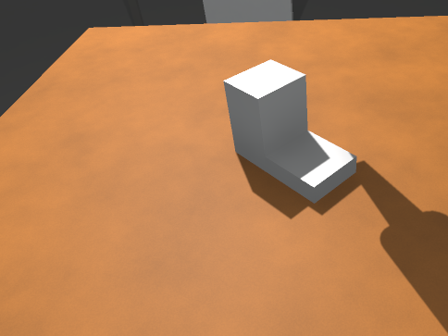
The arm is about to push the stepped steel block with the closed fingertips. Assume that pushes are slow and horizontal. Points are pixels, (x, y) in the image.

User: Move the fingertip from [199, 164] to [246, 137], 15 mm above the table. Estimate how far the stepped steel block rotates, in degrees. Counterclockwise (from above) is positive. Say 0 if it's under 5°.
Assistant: -16
